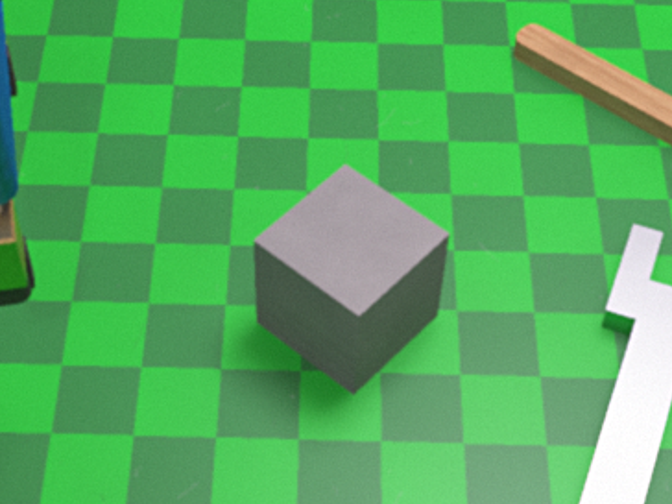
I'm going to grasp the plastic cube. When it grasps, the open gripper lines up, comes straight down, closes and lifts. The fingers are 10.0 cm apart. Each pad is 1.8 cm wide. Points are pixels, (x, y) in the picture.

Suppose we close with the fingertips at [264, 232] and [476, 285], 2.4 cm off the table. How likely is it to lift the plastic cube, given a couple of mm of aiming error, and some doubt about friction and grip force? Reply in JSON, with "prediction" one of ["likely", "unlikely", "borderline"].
{"prediction": "likely"}
